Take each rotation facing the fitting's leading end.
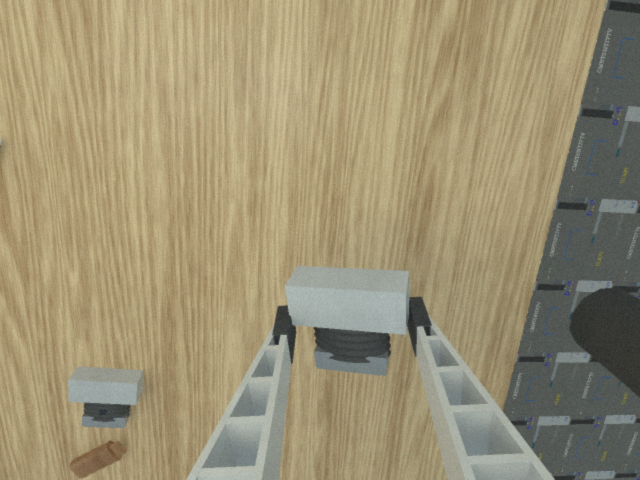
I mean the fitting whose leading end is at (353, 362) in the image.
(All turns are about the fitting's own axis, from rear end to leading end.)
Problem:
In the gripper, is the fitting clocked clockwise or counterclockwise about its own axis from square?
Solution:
Counterclockwise
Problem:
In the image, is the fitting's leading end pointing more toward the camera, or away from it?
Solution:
Away
